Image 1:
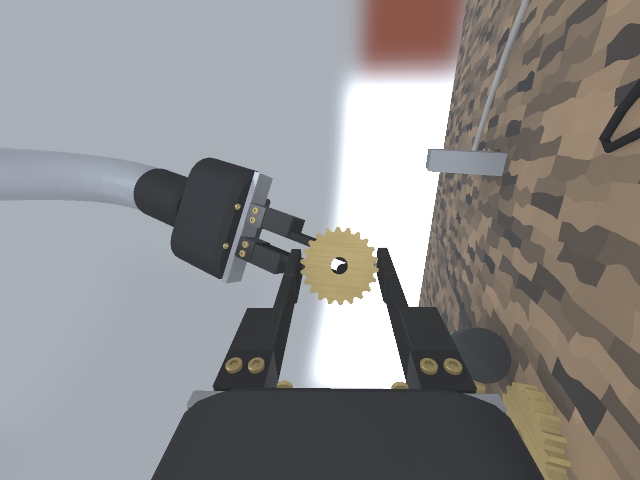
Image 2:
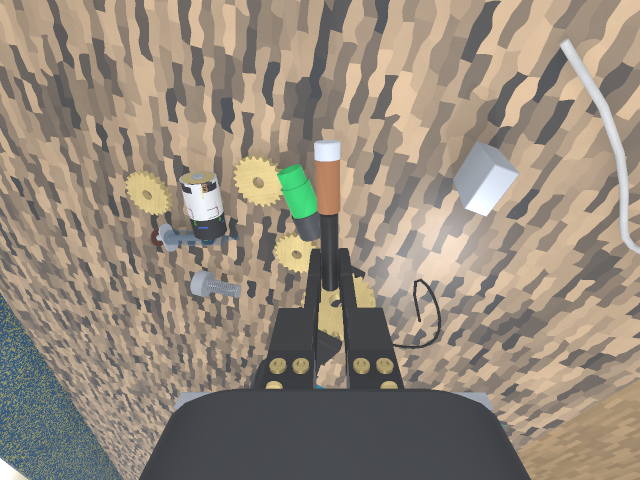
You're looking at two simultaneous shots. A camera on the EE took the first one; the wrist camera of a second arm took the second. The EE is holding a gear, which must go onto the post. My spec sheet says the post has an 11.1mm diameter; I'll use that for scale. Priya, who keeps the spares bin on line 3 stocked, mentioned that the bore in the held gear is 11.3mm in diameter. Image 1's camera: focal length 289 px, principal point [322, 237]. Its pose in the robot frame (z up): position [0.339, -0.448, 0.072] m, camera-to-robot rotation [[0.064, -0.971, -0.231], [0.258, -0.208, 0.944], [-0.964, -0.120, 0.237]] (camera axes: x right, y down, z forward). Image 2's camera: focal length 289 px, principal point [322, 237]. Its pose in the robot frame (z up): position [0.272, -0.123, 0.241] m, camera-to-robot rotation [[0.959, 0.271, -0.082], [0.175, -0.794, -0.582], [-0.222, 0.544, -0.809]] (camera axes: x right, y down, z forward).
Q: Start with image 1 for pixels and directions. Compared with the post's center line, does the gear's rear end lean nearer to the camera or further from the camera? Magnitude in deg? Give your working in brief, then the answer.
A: Leading end at [339, 265]
10 mm back along its center line: [339, 265]
If it were straight, that would be at [334, 266]
The difference has a component of 4.6 px nearer to the camera
At about 1.5 px/mm, that's 4.6 / 1.5 = 3.1 mm
Its rear end leans asin(3.1 / 10) = 18° that way, so its leading end points further from the camera
Final answer: 18 degrees nearer
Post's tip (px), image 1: [343, 271]
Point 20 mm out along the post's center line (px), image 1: [333, 273]
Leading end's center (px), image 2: [337, 300]
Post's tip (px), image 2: [330, 288]
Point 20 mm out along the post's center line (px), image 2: [331, 311]
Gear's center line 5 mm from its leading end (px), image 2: [338, 304]
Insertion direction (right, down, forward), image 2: [-0.03, -0.90, -0.43]
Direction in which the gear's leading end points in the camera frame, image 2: [-0.18, -0.73, -0.65]
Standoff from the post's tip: 9.0 mm
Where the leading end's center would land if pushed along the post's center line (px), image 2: [336, 289]
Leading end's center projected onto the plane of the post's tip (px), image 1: [343, 265]
